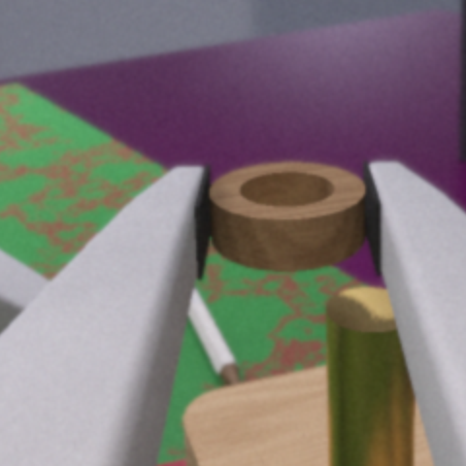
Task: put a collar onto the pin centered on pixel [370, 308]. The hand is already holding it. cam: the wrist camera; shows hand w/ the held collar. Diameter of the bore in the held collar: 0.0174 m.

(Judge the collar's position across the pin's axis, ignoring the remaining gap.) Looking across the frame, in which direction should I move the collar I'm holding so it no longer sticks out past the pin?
To the right.
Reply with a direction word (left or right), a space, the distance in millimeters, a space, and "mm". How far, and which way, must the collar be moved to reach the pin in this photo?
right 14.6 mm
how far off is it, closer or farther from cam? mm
farther, 6.4 mm
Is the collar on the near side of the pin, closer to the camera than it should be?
No
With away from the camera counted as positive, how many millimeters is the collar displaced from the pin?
6.4 mm
